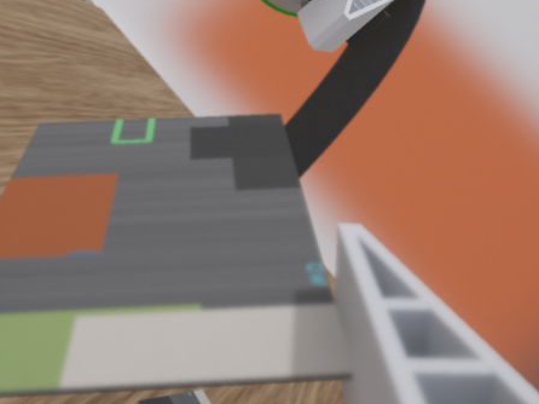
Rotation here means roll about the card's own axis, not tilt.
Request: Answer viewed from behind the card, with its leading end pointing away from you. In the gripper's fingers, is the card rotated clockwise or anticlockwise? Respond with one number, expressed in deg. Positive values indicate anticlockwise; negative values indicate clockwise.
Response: +2
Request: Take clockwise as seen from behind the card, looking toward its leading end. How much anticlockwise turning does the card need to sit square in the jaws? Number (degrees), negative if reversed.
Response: -2
